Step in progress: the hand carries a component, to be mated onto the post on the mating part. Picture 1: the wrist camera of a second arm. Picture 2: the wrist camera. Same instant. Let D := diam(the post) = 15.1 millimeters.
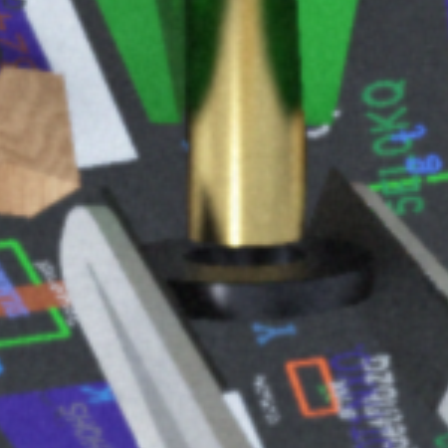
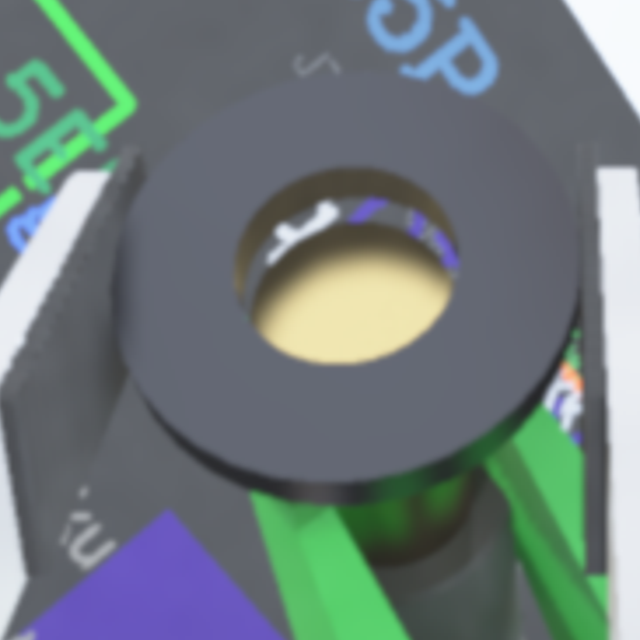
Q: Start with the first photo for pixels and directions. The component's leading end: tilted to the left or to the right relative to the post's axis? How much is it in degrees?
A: 0°
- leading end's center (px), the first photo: (245, 254)
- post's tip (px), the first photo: (246, 234)
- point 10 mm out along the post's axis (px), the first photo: (246, 312)
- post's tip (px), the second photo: (353, 309)
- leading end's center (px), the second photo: (352, 291)
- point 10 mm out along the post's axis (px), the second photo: (338, 237)
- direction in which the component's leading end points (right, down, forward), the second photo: [0.03, 0.57, 0.82]
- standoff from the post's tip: 2.6 mm
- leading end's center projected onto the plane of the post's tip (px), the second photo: (356, 309)
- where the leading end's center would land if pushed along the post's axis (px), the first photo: (245, 234)
